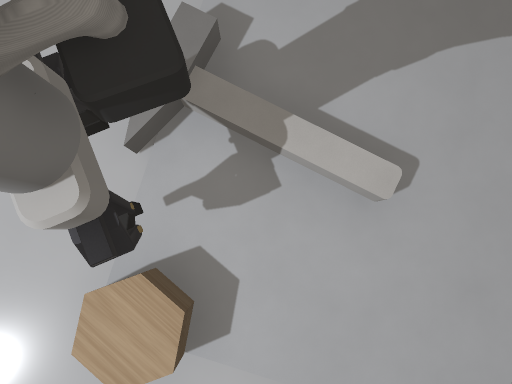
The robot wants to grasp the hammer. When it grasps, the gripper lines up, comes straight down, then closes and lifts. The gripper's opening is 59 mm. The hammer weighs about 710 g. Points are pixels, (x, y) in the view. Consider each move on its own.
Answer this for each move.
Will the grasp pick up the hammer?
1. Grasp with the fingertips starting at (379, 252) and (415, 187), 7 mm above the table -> No.
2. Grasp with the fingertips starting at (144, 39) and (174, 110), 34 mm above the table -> No.
